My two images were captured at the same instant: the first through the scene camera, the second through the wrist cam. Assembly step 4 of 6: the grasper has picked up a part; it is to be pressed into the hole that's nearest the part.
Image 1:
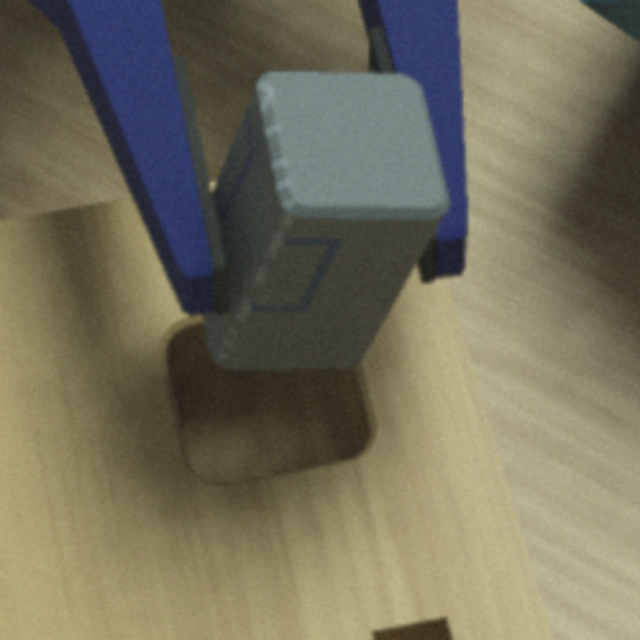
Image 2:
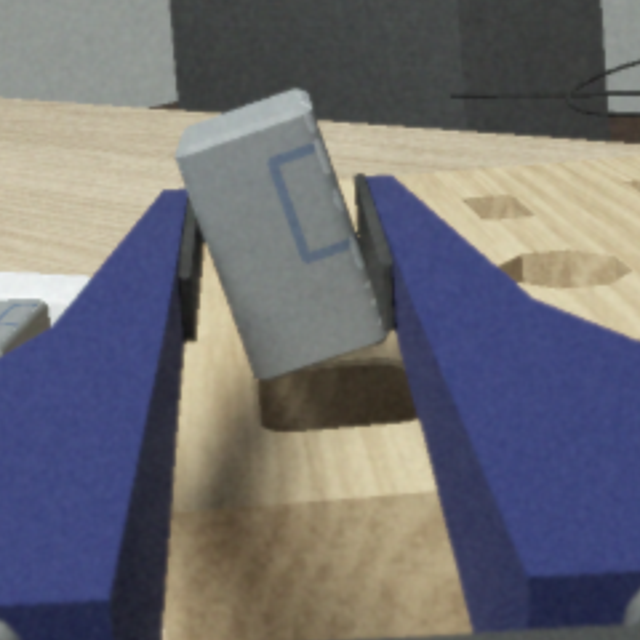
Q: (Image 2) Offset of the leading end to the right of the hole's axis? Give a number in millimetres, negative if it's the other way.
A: -1.4
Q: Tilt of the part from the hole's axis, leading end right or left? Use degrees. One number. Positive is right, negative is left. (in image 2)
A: 15
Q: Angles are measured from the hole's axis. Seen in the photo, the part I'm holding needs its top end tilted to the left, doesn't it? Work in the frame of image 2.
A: No
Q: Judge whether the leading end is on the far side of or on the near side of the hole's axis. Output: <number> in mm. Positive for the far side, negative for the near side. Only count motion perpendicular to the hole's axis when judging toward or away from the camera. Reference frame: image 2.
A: -5.2
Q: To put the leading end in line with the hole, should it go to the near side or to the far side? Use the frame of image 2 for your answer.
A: far side
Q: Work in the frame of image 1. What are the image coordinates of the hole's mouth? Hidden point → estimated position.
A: (267, 388)
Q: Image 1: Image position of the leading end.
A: (274, 303)
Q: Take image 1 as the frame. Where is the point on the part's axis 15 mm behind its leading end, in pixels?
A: (314, 222)
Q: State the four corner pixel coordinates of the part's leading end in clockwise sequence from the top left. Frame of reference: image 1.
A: (193, 242), (330, 242), (357, 365), (216, 367)
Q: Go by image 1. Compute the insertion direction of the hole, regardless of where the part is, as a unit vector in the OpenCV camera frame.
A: [0.02, 0.45, 0.89]
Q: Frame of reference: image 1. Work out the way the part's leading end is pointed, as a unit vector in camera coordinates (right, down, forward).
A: [-0.23, 0.47, 0.85]
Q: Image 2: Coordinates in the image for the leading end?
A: (320, 339)
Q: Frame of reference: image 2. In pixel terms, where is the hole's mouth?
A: (336, 392)
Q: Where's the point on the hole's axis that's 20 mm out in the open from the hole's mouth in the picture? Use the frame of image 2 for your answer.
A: (324, 236)
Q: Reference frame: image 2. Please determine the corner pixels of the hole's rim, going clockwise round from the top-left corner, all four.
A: (255, 369), (400, 357), (429, 418), (262, 432)
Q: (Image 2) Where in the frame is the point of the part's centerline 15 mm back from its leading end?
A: (279, 224)
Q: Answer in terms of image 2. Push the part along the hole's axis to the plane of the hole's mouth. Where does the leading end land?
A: (326, 409)
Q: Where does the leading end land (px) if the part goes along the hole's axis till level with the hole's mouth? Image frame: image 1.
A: (274, 345)
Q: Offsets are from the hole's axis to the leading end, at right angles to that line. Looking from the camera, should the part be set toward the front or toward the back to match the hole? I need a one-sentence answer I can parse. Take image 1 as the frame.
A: It should be set toward the front.
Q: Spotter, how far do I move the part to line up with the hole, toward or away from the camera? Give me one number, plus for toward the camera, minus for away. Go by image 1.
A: +5.3 mm
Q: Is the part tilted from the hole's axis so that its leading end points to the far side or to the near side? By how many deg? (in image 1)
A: 3° to the near side
